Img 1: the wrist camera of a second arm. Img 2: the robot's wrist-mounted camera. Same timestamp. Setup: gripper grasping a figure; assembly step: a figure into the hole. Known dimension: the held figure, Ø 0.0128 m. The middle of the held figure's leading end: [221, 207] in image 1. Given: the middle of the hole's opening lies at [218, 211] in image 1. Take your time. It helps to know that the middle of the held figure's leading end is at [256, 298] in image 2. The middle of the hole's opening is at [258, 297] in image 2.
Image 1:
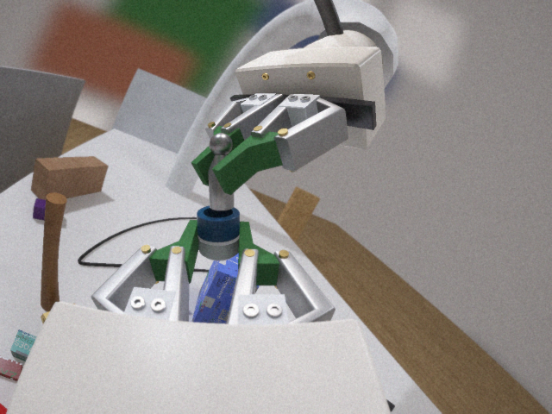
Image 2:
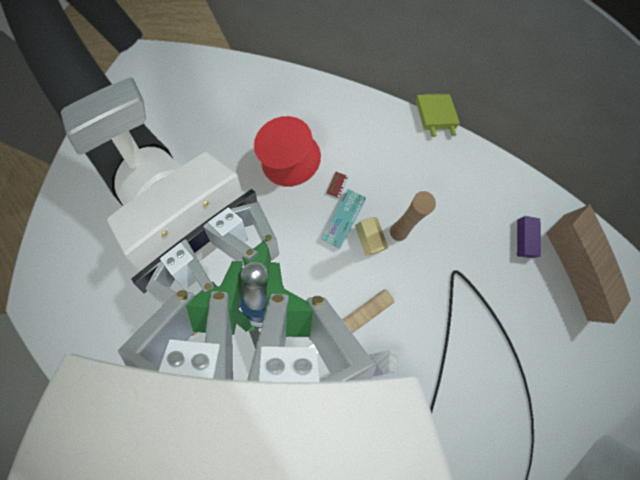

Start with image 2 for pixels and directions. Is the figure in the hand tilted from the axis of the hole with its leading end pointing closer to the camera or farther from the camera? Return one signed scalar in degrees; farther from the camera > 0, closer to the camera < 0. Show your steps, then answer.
If it were straight, the figure would be seen about 18° from end-on
It's seen about 18° from end-on
Its back end leans 18 - 18 = 0°
Answer: 0

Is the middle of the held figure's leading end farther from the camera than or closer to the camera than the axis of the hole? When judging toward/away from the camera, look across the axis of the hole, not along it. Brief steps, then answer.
Image 2: leading end at [256, 298], hole at [258, 297]
Image 1: leading end at [221, 207], hole at [218, 211]
Let g be the gap along the axis, d the offset away from image 2's camera, and s the offset to the right in image 2
s ≈ -1.4 mm
In image 2 it looks -0.6 mm out along the axis: 0.31 g + 0.95 d + 0.01 s = -0.6
In image 1 it looks 2.4 mm out along the axis: 0.93 g - 0.29 d + 0.23 s = 2.4
Solving: g = 2.5 mm, d = -1.4 mm
Answer: closer

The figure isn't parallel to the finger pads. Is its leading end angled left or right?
left

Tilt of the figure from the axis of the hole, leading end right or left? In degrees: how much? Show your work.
Leading end at [256, 298]
30 mm back along its center line: [254, 277]
If it were straight, that would be at [252, 277]
The difference has a component of 2.4 px right
At about 2.34 px/mm, that's 2.4 / 2.34 = 1.0 mm
Its back end leans asin(1.0 / 30) = 2° that way, so its leading end points left
Answer: 2° left
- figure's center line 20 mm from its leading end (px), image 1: [221, 168]
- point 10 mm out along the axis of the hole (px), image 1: [217, 193]
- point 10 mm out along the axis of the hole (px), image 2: [257, 291]
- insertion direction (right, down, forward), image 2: [-0.13, 0.49, 0.86]
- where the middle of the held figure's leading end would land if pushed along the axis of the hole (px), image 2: [256, 300]
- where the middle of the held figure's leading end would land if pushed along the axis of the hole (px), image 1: [221, 211]
